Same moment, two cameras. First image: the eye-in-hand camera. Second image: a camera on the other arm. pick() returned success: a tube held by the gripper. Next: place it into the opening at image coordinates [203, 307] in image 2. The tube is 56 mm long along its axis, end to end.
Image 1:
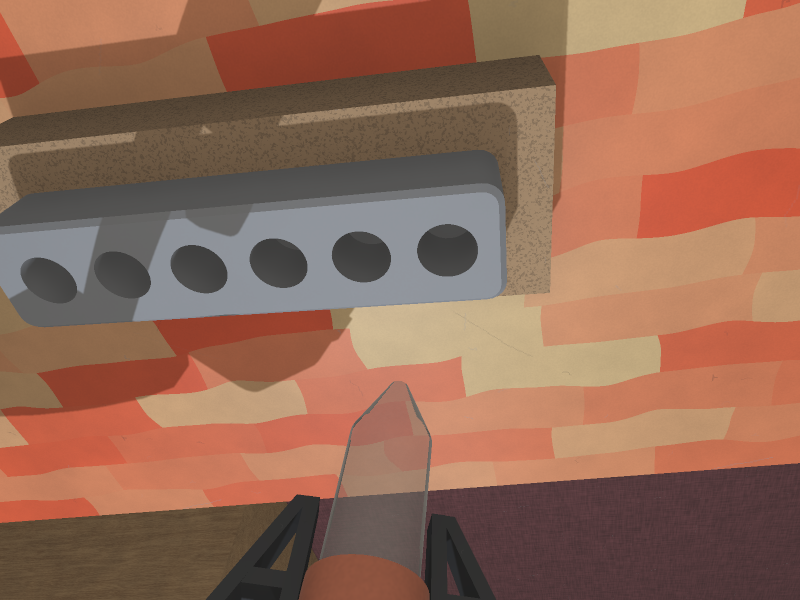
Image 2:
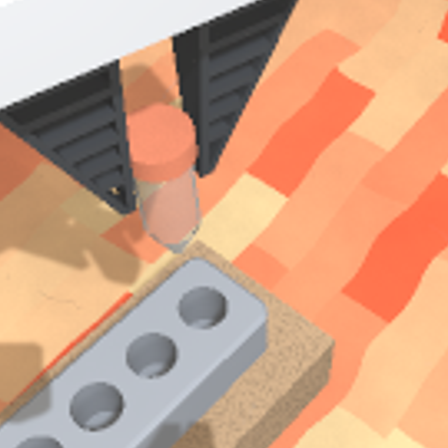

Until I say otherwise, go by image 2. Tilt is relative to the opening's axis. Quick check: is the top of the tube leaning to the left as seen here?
Yes.
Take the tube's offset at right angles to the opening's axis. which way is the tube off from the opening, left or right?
left
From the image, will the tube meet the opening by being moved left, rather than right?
No
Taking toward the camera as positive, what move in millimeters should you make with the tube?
-10.2 mm
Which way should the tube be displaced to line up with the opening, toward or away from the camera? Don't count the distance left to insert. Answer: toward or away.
away
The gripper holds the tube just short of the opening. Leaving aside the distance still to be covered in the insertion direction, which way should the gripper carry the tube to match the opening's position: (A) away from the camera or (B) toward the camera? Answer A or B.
A
